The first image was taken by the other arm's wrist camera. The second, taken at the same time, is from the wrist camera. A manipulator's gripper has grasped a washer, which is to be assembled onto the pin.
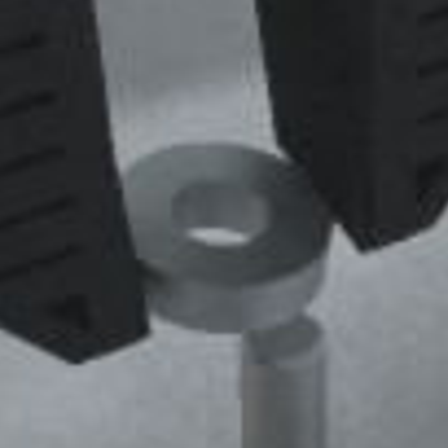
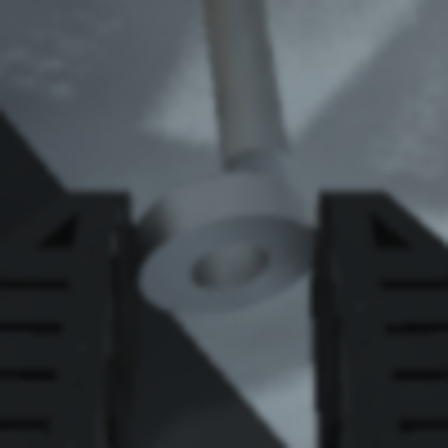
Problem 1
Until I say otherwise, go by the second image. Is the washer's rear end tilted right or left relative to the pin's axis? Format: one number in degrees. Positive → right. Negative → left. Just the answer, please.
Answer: 6

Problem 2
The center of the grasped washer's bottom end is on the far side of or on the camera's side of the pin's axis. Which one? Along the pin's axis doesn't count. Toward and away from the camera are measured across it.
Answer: Camera's side

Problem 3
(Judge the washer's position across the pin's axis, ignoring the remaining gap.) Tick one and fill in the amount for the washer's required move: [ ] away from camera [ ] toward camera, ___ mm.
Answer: Away from camera, 2.4 mm

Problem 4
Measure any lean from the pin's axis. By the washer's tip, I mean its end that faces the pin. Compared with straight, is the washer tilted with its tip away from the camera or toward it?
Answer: It's tilted with its tip toward the camera.
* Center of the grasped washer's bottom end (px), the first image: (215, 260)
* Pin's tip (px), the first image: (282, 333)
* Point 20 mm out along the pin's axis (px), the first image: (279, 111)
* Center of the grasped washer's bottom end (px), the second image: (219, 224)
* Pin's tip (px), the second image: (257, 173)
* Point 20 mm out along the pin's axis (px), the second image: (284, 362)
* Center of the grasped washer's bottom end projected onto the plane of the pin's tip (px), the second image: (212, 163)
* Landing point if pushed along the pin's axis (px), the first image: (217, 332)
